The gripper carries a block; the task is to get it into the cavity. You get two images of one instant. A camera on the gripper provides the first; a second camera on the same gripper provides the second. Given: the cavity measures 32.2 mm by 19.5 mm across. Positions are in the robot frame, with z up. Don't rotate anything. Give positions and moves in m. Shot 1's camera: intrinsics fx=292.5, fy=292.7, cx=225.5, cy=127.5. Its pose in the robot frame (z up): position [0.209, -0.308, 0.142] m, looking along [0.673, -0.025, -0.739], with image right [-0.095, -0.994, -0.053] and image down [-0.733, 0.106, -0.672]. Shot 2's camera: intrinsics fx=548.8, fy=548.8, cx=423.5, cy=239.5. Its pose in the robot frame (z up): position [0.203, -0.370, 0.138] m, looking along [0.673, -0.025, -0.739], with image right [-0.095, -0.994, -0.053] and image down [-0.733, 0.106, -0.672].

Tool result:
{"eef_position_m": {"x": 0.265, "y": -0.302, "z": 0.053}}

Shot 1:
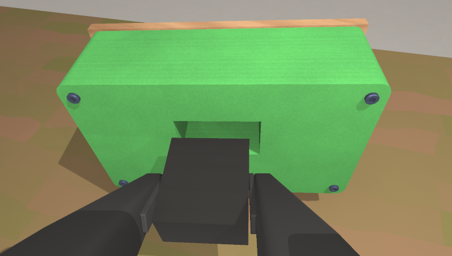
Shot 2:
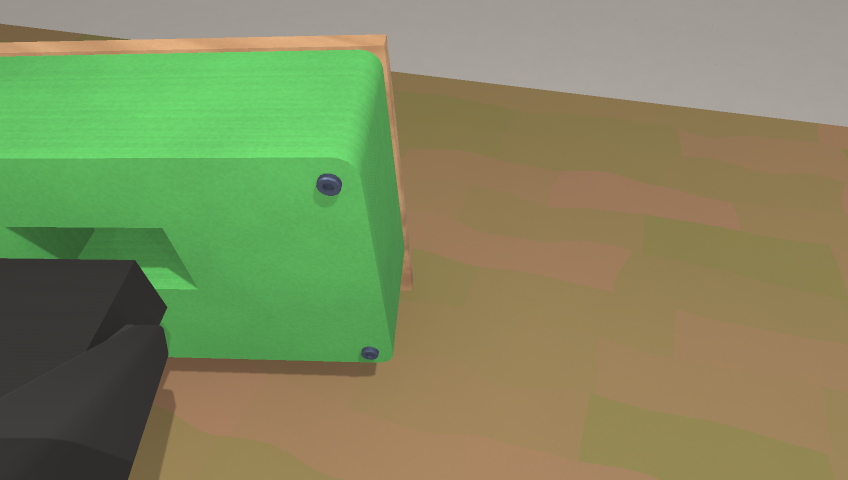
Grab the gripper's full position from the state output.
{"x": 0.265, "y": -0.302, "z": 0.053}
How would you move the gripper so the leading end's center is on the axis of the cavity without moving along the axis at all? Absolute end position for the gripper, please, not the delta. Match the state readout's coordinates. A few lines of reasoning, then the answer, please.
Now at {"x": 0.265, "y": -0.302, "z": 0.053}
Move by {"x": 0.000, "y": -0.002, "z": 0.001}
x: 0.265 + 0.000 = 0.265
y: -0.302 - 0.002 = -0.304
z: 0.053 + 0.001 = 0.054
Final answer: {"x": 0.265, "y": -0.304, "z": 0.054}
